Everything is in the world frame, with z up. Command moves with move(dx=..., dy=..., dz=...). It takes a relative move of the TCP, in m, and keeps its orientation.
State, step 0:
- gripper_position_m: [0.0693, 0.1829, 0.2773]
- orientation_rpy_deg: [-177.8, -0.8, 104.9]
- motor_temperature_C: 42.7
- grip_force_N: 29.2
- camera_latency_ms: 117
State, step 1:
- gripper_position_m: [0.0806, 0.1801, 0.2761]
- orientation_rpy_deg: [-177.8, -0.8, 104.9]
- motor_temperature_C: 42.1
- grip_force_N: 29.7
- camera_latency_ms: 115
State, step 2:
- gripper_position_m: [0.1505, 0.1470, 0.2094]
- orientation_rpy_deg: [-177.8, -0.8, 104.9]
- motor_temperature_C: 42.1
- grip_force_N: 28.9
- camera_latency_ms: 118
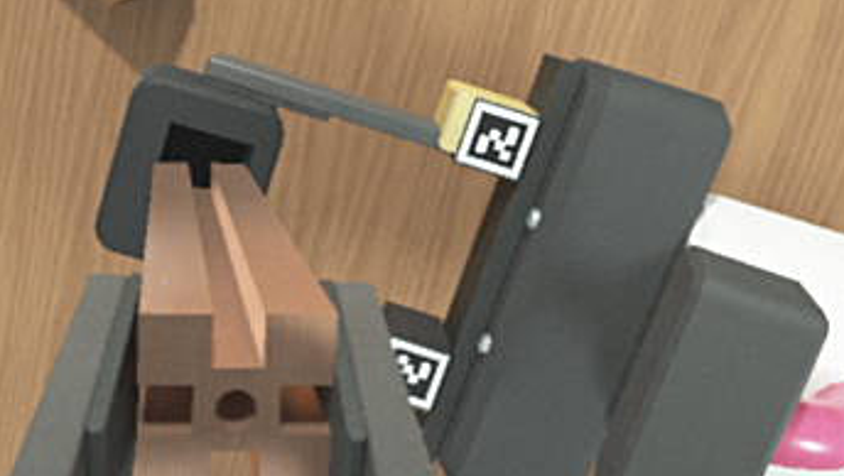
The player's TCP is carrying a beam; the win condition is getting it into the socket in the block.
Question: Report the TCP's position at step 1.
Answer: [0.0806, 0.1801, 0.2761]
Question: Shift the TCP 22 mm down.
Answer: move(dx=0.0000, dy=0.0000, dz=-0.0220)
